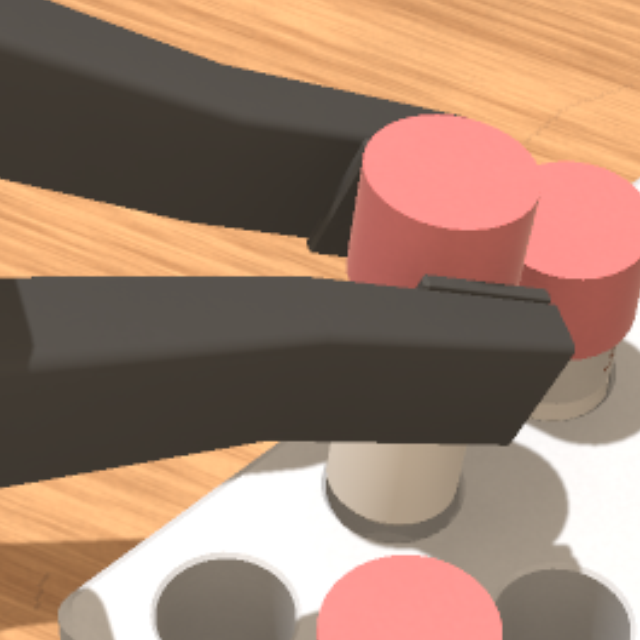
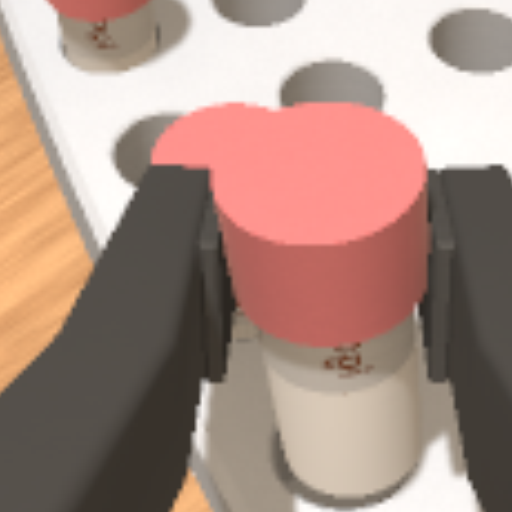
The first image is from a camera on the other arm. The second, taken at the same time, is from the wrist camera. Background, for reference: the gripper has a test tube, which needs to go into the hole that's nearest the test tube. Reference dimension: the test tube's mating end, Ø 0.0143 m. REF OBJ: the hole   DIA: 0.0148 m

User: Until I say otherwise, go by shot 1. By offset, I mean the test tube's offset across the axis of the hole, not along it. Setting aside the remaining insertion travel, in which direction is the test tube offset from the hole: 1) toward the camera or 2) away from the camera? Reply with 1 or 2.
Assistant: 1
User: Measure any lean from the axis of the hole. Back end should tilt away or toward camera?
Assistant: toward
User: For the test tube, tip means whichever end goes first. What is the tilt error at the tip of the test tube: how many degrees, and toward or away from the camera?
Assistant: 7° toward the camera
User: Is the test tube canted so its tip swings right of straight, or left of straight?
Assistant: Left
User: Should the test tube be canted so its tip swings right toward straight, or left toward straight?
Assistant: Right
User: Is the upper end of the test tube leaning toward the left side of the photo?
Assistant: No
